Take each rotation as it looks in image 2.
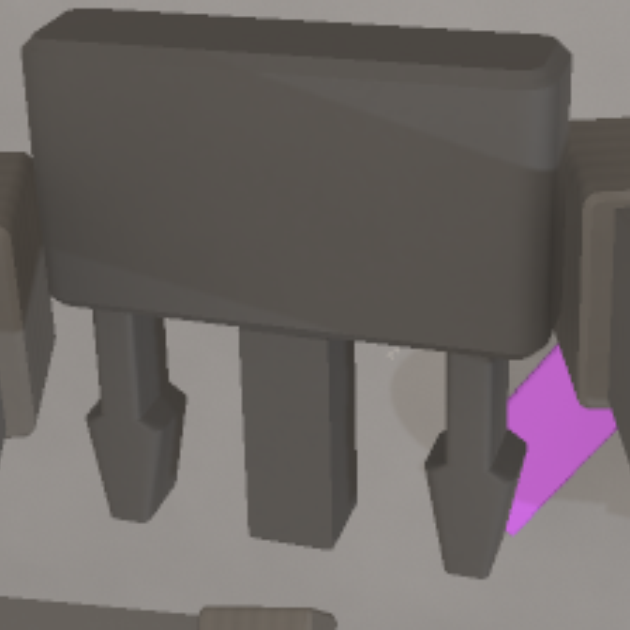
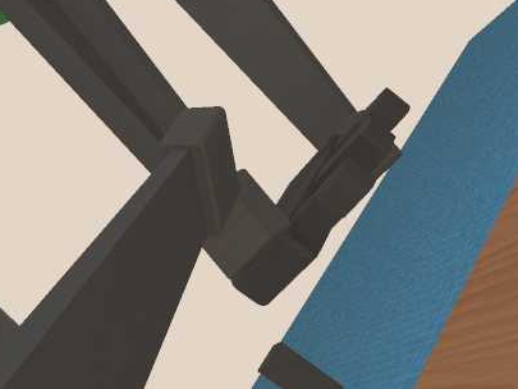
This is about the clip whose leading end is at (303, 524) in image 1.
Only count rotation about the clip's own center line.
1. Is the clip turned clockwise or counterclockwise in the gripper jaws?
counterclockwise
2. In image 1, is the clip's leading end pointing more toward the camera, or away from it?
away
